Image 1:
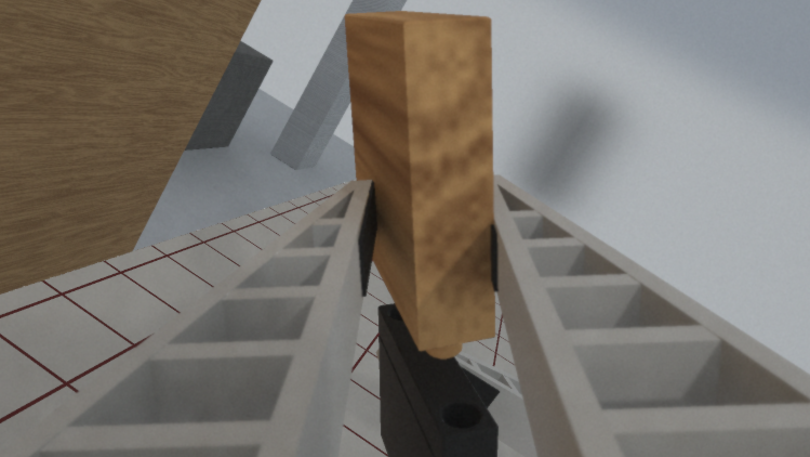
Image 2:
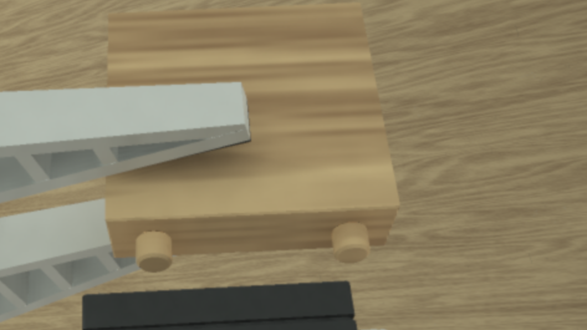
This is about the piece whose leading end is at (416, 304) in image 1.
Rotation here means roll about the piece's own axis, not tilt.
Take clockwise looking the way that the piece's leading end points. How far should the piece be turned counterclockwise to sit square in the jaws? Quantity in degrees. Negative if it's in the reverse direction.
-15
